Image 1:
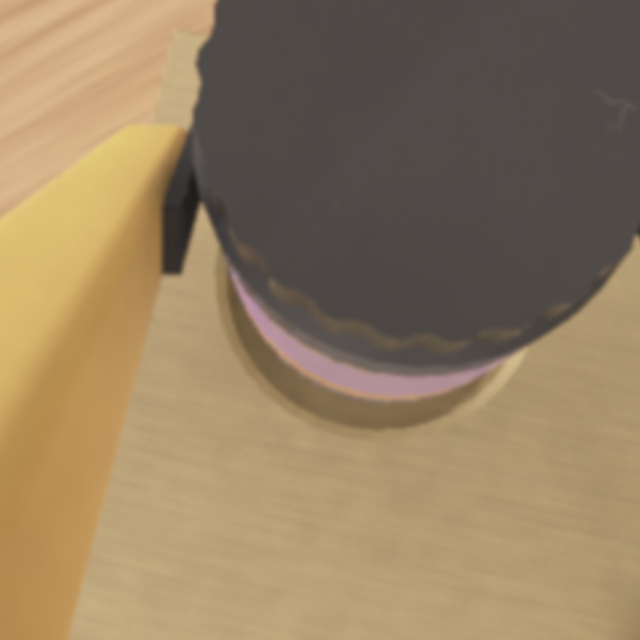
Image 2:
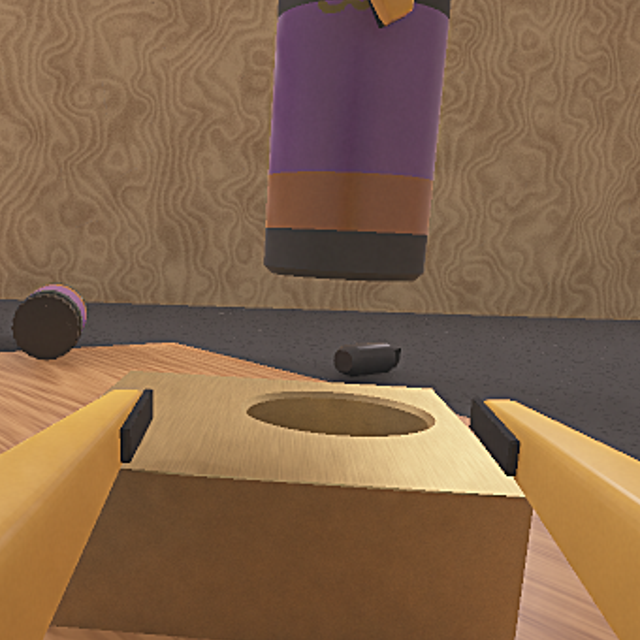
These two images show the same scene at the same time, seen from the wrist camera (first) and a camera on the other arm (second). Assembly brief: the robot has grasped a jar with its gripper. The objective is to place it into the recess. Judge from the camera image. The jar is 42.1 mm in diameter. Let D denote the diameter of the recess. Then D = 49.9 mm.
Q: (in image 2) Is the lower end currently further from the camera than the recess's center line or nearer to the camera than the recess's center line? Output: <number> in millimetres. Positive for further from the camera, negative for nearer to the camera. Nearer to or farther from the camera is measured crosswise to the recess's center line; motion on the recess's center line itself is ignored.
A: -0.2

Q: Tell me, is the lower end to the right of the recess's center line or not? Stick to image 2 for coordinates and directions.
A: No

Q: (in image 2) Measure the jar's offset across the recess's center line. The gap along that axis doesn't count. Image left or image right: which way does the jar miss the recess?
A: Image left
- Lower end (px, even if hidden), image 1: [386, 251]
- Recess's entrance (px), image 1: [377, 274]
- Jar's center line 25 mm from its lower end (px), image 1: [395, 222]
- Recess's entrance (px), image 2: [336, 411]
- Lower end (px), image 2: [341, 276]
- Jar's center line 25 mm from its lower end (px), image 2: [349, 178]
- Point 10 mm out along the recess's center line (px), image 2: [339, 375]
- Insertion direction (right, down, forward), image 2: [-0.05, 0.98, 0.21]
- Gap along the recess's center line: 37.0 mm
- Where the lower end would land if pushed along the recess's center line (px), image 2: [331, 410]
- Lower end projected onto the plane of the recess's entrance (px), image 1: [376, 283]

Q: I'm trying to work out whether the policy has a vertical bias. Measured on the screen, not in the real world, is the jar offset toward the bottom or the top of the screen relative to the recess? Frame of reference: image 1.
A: Bottom

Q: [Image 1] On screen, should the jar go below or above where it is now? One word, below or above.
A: above
